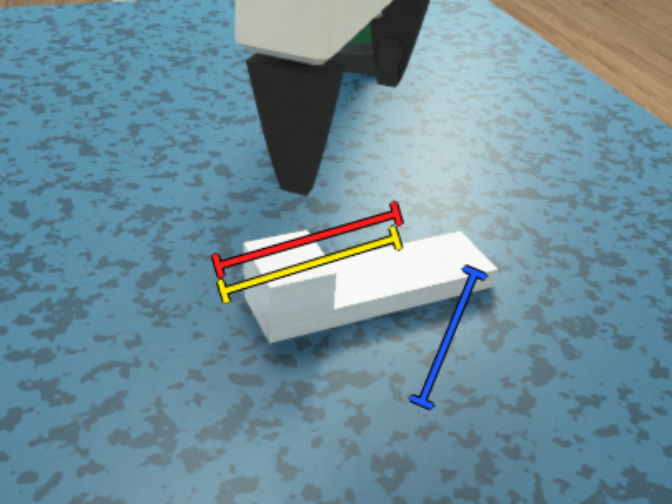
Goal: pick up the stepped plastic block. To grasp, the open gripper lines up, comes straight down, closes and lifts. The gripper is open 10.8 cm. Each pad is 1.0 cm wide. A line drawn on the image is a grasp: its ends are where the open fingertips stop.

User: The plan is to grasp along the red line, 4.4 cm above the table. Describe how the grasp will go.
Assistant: The fingers miss it, and close on air.
